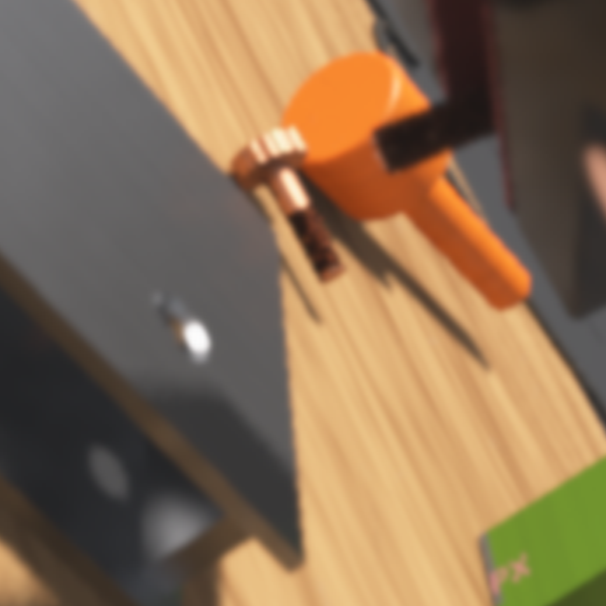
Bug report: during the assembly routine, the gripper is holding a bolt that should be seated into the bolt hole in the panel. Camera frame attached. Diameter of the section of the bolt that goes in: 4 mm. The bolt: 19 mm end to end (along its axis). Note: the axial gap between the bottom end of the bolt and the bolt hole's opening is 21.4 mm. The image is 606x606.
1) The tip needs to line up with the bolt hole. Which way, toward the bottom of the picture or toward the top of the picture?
Down
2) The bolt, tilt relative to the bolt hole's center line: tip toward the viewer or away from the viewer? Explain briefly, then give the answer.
If it were straight, the bolt would be seen about 79° from end-on
It's seen about 74° from end-on
Its tail end leans 79 - 74 = 5° toward the viewer, so its tip points away from the viewer
So: Away
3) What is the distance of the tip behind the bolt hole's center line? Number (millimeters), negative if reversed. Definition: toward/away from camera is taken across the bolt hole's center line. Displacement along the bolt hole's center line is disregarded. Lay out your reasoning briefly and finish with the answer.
Tip at (382, 151), bolt hole at (182, 326)
Gap along the axis ≈ 21.4 mm
Pushed straight in, it lands at (137, 311)
Its miss has a component of 29.2 px toward the viewer
Scale that way ≈ 4.7 px/mm
Offset = 29.2 / 4.7 = 6.2 mm
So: -6.2
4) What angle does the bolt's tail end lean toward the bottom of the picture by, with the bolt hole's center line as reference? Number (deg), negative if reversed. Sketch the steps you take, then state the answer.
Tip at (382, 151)
10 mm back along its center line: (510, 101)
If it were straight, that would be at (499, 74)
The difference has a component of 28.2 px toward the bottom of the picture
At about 14.14 px/mm, that's 28.2 / 14.14 = 2.0 mm
Its tail end leans asin(2.0 / 10) = 12° that way, so its tip points toward the top of the picture
So: 12
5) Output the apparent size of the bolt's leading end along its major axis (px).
56 px
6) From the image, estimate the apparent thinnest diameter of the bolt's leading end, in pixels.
16 px
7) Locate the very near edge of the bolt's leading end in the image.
(375, 155)
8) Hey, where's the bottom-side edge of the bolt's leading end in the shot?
(393, 177)
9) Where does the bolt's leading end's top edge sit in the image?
(371, 125)
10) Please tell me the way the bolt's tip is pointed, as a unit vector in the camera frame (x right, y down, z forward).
[-0.92, 0.36, 0.16]
